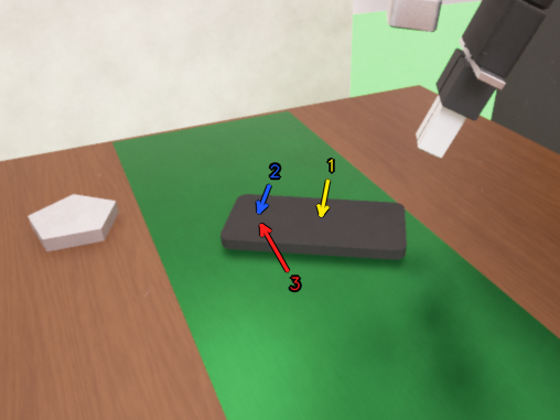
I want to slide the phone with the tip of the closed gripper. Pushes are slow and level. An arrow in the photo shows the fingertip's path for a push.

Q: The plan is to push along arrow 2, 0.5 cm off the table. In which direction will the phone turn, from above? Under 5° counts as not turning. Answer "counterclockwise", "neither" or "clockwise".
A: counterclockwise

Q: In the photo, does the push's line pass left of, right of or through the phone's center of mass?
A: Left of it

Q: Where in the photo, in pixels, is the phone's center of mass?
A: [316, 224]

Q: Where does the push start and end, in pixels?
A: From [269, 185] to [259, 211]
